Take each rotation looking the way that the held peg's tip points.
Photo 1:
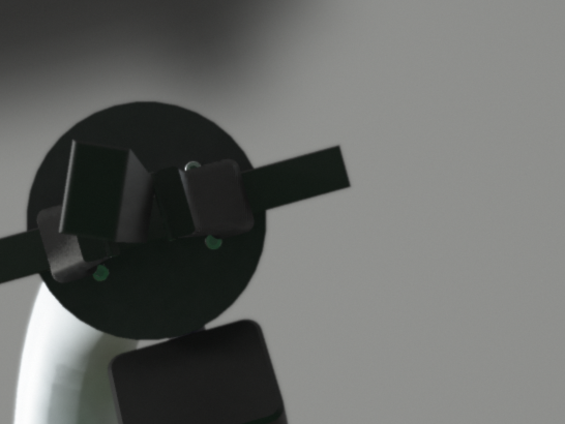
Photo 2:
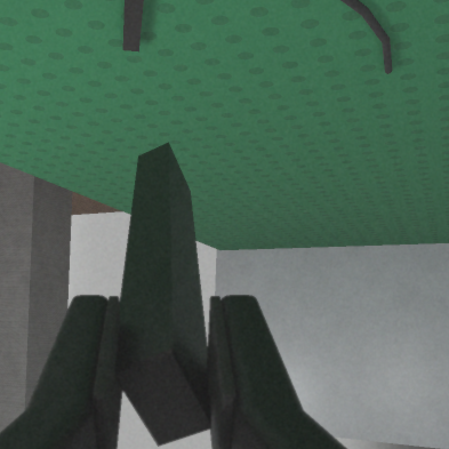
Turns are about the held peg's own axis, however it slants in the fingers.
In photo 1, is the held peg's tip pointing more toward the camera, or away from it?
Toward
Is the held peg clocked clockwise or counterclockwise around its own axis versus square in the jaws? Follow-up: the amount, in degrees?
Counterclockwise, 24°
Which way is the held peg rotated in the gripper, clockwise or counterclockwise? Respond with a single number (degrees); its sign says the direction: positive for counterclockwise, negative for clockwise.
+24
